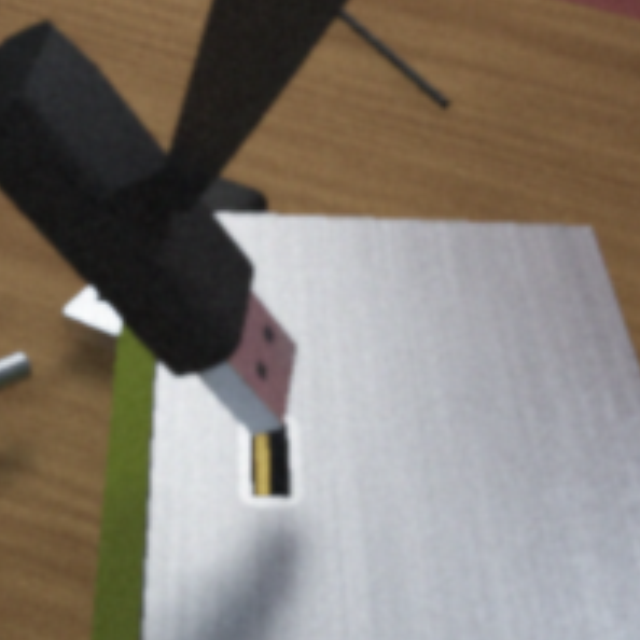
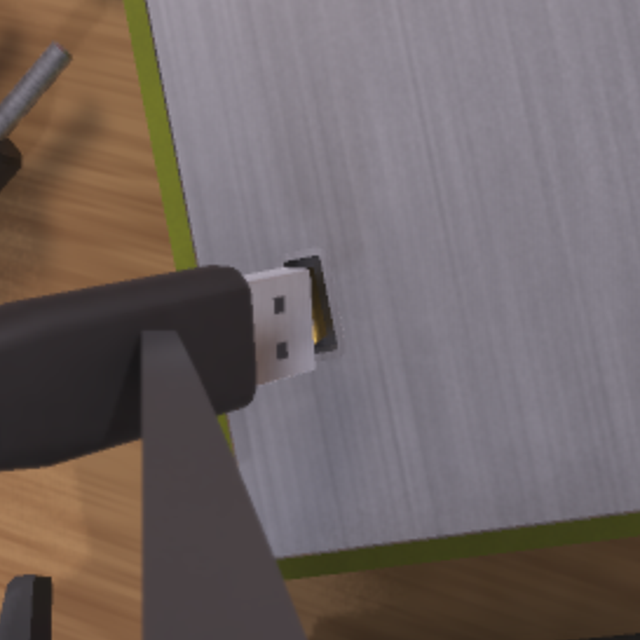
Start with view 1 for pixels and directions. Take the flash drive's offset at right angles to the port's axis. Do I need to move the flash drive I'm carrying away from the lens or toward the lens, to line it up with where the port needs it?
I need to move it away from the lens.
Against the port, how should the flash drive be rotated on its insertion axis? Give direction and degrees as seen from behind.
Anticlockwise 11°
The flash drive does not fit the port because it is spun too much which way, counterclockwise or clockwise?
clockwise
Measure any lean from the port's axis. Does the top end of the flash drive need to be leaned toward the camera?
No
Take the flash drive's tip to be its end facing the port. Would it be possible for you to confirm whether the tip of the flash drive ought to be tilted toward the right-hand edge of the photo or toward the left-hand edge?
It ought to be tilted toward the left-hand edge.
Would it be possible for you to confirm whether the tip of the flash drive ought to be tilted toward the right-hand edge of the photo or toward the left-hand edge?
It ought to be tilted toward the left-hand edge.
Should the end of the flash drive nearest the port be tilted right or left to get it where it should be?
left
